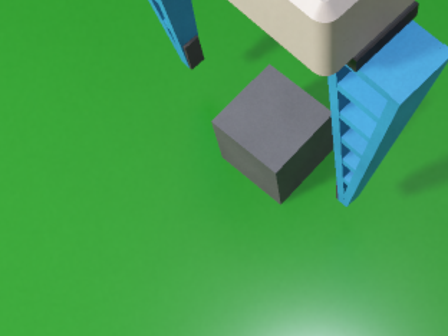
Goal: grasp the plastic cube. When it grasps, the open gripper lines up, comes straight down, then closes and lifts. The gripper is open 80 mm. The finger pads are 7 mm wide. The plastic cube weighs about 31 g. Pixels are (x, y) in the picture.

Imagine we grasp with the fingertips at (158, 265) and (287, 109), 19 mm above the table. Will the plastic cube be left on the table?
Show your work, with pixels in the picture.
Way in: a finger hits the plastic cube at (280, 86).
Answer: Yes
